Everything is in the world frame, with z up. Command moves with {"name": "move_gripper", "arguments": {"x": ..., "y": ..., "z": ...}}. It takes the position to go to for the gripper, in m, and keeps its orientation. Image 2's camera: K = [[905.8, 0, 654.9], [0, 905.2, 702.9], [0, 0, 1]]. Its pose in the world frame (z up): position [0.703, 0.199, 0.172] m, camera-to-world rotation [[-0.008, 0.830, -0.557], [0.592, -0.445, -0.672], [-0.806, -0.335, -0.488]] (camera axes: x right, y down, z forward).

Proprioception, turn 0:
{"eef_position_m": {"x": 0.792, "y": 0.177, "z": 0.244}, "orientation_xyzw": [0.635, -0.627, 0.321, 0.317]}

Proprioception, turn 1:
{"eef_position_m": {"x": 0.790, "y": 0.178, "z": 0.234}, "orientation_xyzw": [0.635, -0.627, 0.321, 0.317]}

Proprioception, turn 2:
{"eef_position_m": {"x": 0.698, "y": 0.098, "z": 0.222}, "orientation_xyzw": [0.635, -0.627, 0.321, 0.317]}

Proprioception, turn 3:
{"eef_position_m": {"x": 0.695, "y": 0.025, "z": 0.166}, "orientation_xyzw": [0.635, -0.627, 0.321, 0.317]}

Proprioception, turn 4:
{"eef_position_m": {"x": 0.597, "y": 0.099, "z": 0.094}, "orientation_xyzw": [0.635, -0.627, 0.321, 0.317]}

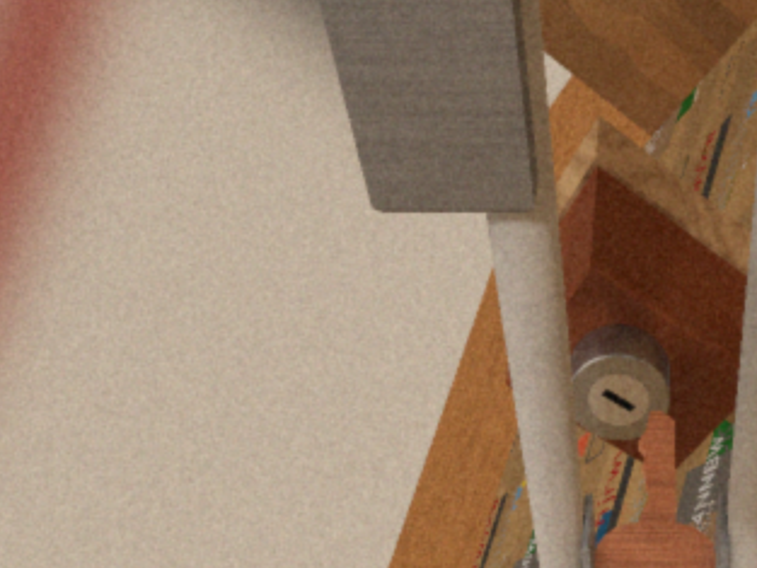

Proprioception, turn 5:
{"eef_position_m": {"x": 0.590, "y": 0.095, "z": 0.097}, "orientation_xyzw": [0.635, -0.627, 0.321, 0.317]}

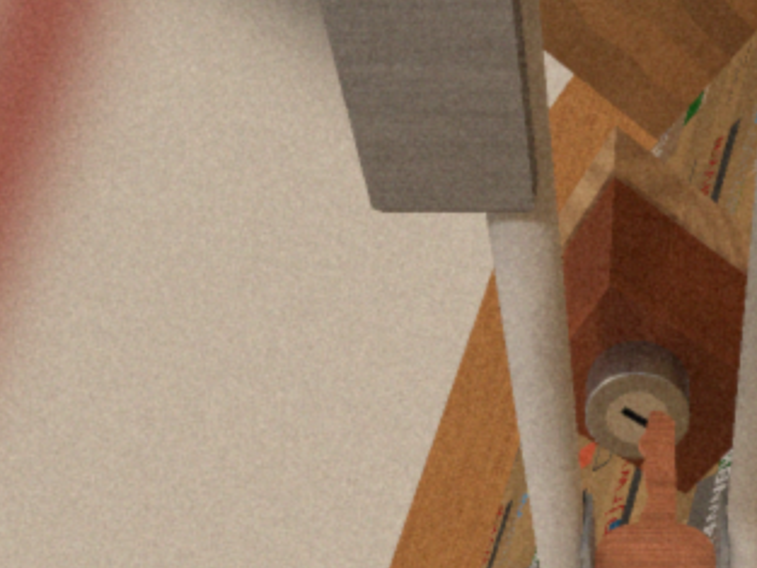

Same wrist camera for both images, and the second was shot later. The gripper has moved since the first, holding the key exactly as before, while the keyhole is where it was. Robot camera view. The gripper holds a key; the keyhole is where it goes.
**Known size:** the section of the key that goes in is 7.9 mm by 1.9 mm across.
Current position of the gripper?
{"x": 0.590, "y": 0.095, "z": 0.097}
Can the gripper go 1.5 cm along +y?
{"name": "move_gripper", "arguments": {"x": 0.590, "y": 0.110, "z": 0.097}}
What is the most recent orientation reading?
[0.635, -0.627, 0.321, 0.317]
